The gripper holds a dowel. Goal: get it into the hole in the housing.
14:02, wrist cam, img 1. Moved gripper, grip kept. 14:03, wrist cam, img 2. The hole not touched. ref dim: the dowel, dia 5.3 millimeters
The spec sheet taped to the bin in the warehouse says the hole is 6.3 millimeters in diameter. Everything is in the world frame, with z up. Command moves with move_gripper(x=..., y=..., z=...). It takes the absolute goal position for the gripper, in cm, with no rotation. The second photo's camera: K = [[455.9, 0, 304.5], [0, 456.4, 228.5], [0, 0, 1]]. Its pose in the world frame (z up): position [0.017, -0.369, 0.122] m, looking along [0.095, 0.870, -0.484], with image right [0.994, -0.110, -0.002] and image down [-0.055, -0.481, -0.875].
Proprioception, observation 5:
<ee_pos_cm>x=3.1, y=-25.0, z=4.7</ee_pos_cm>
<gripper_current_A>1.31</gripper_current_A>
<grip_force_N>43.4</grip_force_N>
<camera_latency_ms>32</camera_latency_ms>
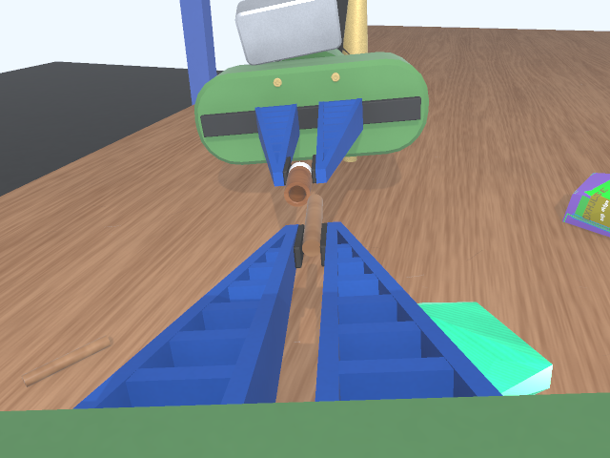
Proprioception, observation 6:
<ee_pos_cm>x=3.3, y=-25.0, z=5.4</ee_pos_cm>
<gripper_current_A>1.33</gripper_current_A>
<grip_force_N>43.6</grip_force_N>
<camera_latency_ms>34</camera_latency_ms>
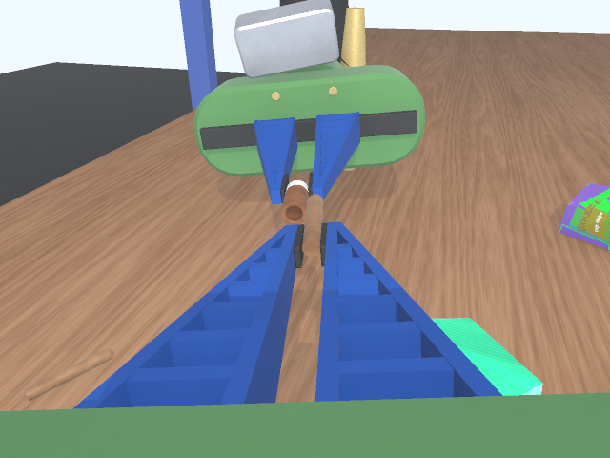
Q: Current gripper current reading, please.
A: 1.33 A
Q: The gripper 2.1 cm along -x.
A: move_gripper(x=1.2, y=-25.0, z=5.4)
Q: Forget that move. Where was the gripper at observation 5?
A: x=3.1, y=-25.0, z=4.7
